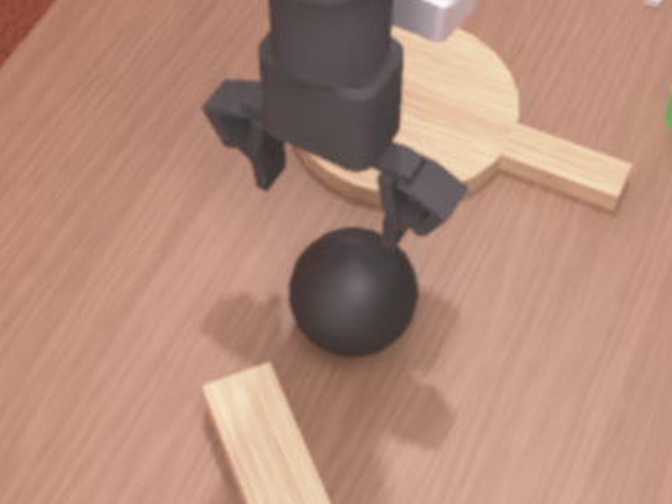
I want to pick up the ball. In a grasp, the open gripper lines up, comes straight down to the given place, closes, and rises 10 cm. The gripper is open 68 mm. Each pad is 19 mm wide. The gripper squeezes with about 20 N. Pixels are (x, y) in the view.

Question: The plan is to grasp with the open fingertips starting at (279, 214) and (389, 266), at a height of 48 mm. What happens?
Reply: A finger hits the ball on the way in.
